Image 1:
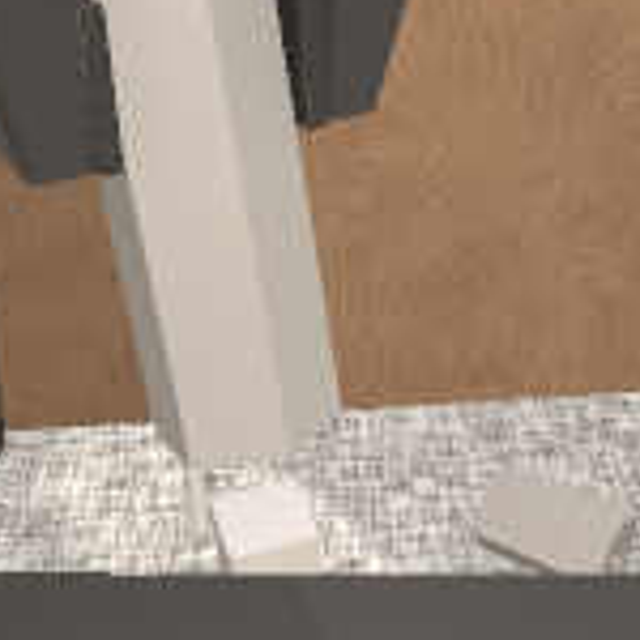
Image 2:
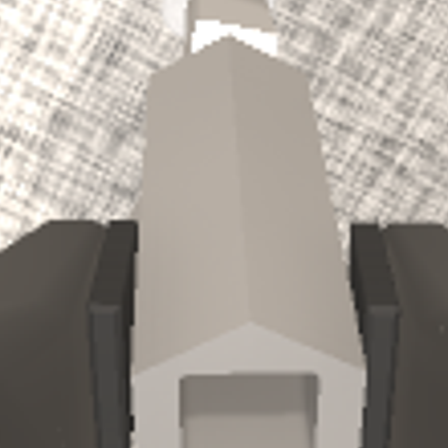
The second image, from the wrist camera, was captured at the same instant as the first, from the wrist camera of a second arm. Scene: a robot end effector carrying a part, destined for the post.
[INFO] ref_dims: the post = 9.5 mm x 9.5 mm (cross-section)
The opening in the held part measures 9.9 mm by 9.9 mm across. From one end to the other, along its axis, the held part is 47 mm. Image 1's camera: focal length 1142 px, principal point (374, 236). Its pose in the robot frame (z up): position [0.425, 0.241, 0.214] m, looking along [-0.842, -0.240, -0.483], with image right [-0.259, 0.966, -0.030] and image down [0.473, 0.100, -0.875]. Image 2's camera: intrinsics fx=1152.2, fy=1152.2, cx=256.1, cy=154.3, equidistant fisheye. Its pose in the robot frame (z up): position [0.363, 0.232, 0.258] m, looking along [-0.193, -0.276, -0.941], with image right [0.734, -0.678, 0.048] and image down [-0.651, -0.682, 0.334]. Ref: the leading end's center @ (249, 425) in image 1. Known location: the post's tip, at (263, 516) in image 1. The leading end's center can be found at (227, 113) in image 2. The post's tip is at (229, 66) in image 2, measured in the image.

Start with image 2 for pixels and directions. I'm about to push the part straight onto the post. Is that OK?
Not yet. Swing the part's back end 11 degrees to the near side, pivoting on its leading end. Roll it 12 degrees clockwise, as seen from its back end. Move the part 0.7 mm right and 2.4 mm to the near side. Then guide it straight on.
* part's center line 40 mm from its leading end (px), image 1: (173, 35)
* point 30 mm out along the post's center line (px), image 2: (238, 154)
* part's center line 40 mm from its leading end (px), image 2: (244, 359)
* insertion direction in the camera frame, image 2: [-0.05, -0.33, 0.94]
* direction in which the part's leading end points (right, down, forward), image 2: [-0.05, -0.50, 0.86]
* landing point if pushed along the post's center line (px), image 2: (225, 87)
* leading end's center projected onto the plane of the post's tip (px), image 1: (257, 501)
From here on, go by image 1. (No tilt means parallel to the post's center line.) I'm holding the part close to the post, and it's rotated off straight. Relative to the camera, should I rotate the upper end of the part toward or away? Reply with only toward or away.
toward
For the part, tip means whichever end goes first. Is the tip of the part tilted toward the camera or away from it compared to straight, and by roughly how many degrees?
Toward the camera, 10°
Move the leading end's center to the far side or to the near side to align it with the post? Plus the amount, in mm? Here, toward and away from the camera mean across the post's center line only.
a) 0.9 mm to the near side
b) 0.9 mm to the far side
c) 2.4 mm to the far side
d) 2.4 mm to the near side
d
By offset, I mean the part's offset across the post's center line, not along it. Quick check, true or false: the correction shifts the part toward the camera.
True
